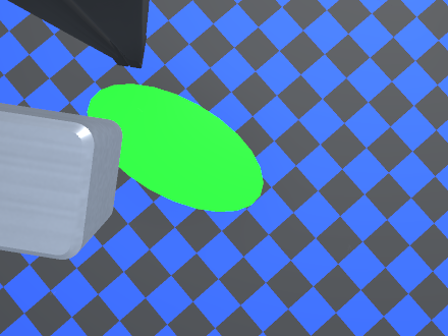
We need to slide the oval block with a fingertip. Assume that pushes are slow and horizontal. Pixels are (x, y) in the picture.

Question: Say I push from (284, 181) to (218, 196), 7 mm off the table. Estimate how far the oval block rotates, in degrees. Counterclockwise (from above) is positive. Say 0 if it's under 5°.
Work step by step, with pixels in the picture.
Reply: In the picture, it goes mostly left.
The center of mass is at (176, 148).
The push's line passes below the center of mass.
Pushing left, below the center of mass, turns it clockwise.
Answer: -21
